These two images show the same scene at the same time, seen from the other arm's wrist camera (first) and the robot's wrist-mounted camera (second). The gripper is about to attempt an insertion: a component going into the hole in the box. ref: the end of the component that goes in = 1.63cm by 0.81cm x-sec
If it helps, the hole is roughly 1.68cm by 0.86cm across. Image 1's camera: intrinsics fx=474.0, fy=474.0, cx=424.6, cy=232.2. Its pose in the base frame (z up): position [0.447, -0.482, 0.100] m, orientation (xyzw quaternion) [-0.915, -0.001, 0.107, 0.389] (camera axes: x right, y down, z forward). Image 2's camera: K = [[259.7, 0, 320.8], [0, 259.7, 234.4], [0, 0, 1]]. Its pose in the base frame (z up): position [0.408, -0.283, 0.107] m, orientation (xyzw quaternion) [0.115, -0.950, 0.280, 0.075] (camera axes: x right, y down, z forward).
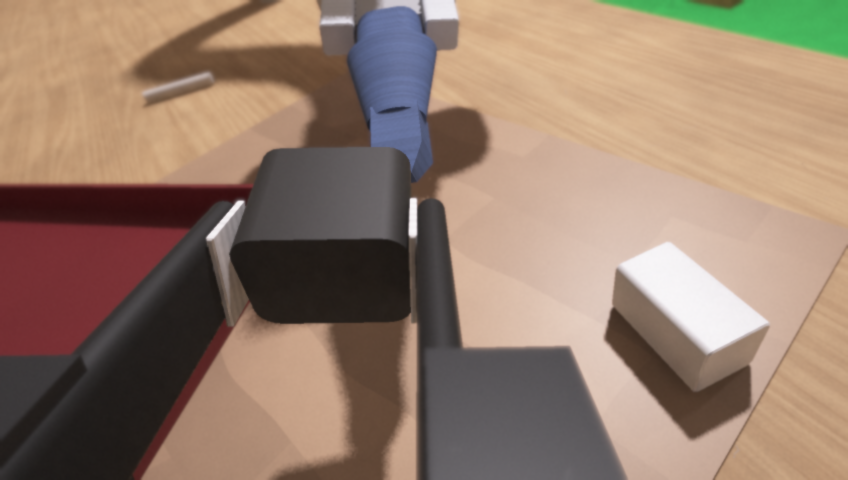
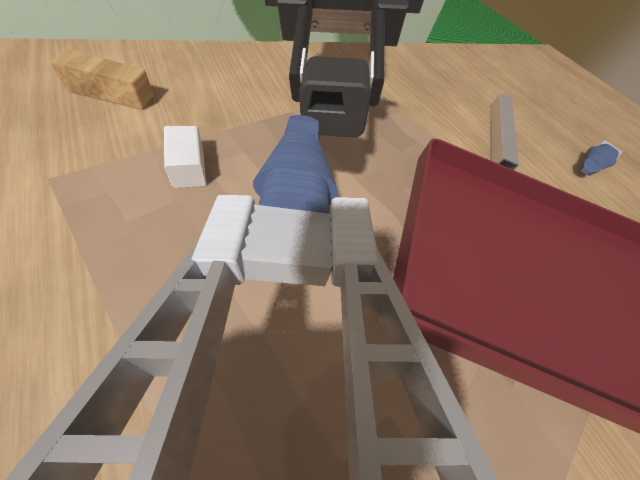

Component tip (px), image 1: [400, 179]
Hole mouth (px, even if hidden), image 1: [354, 175]
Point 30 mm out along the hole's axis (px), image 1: [364, 103]
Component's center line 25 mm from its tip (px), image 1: [396, 113]
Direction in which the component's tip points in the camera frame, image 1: [0.08, 0.79, -0.61]
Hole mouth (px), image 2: [326, 102]
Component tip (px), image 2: [304, 119]
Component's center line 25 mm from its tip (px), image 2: [300, 147]
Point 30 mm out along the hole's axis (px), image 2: [322, 141]
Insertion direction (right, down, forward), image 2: [0.07, -0.81, 0.59]
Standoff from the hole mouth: 5 mm
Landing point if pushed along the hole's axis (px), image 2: [305, 113]
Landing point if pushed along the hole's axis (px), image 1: [400, 194]

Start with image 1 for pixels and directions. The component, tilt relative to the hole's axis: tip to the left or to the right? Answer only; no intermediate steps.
Right

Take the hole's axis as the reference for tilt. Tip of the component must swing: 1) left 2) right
1

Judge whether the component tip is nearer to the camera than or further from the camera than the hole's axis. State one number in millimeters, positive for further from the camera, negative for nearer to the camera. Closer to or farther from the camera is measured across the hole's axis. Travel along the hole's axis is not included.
5

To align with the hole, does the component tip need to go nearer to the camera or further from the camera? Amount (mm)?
5 mm nearer

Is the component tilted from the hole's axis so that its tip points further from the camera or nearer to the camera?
Further

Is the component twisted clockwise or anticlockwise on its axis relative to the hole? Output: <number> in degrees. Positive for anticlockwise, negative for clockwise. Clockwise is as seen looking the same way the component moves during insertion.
-8

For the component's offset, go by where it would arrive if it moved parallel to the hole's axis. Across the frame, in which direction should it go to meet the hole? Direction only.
left

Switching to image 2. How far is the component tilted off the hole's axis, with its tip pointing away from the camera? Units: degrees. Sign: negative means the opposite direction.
6
